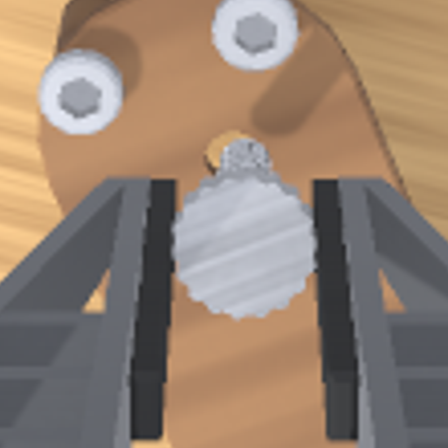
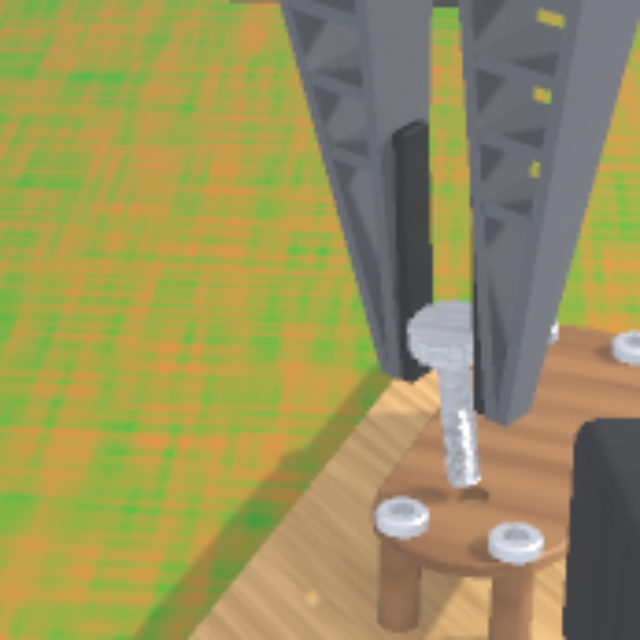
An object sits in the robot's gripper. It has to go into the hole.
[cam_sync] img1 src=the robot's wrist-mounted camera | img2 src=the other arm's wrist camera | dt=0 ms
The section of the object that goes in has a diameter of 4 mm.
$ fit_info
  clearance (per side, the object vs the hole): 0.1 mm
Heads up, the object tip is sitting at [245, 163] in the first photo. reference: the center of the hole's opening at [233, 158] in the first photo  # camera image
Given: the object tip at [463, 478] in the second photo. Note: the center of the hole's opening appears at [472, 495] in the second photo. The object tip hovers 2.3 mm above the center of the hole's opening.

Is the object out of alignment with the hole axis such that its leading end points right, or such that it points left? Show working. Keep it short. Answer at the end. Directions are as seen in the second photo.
Leading end at [463, 478]
20 mm back along its center line: [451, 343]
If it were straight, that would be at [472, 329]
The difference has a component of 19.9 px left
At about 8.72 px/mm, that's 19.9 / 8.72 = 2.3 mm
Its tail end leans asin(2.3 / 20) = 7° that way, so its leading end points right
Final answer: right

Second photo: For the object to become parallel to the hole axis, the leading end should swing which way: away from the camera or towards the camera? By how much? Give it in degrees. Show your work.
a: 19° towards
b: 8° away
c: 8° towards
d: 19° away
If it were straight, the object would be seen about 59° from end-on
It's seen about 51° from end-on
Its tail end leans 59 - 51 = 8° towards the camera, so its leading end points away from the camera
Final answer: c

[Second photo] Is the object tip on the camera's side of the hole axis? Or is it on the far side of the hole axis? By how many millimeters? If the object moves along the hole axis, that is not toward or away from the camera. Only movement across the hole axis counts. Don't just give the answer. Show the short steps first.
The second photo: leading end at [463, 478], hole at [472, 495]
The first photo: leading end at [245, 163], hole at [233, 158]
Let g be the gap along the axis, d the offset away from the second photo's camera, and s the offset to the right in the second photo
s ≈ -1.1 mm
In the second photo it looks 2.0 mm out along the axis: 0.86 g + 0.51 d = 2.0
In the first photo it looks 0.9 mm across the axis (right is positive): 0.63 d - 0.78 s = 0.9
Solving: g = 2.3 mm, d = 0.1 mm
Final answer: far side, 0.1 mm
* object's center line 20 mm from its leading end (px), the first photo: [244, 237]
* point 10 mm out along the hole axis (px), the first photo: [233, 217]
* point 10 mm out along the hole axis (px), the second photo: [476, 422]
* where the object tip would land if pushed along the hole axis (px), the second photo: [463, 494]
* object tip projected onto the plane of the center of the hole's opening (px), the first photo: [245, 150]
